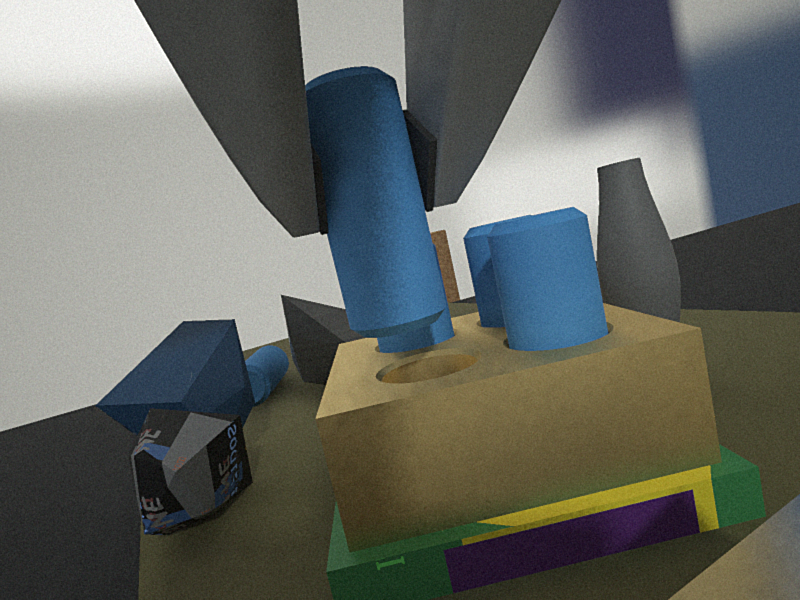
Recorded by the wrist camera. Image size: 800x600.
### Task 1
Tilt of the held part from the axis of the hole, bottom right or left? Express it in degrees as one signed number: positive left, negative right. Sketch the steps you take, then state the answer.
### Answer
Bottom at (400, 326)
30 mm back along its center line: (362, 166)
If it were straight, that would be at (364, 166)
The difference has a component of 1.4 px left
At about 5.54 px/mm, that's 1.4 / 5.54 = 0.3 mm
Its top leans asin(0.3 / 30) = 1° that way, so its bottom points right
Final answer: -1

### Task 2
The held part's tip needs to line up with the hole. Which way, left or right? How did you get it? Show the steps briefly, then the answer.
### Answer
Bottom at (400, 326), hole at (428, 364)
Gap along the axis ≈ 8.6 mm
Pushed straight in, it lands at (410, 370)
Its miss has a component of 18.4 px left
Scale that way ≈ 5.25 px/mm
Offset = 18.4 / 5.25 = 3.5 mm
Final answer: Right

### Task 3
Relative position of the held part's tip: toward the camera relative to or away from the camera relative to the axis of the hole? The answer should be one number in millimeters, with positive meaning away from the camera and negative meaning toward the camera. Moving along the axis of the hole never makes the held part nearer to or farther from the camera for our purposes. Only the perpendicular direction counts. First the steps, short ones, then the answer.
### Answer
Bottom at (400, 326), hole at (428, 364)
Gap along the axis ≈ 8.6 mm
Pushed straight in, it lands at (410, 370)
Its miss has a component of 1.9 px toward the camera
Scale that way ≈ 1.34 px/mm
Offset = 1.9 / 1.34 = 1.4 mm
Final answer: -1.4

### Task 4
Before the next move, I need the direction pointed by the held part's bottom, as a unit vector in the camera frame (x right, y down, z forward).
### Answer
[0.23, 0.97, 0.12]

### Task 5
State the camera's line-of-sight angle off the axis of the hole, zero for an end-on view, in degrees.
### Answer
75

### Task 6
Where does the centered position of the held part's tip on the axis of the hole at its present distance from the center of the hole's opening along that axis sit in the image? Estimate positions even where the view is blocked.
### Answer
(418, 321)
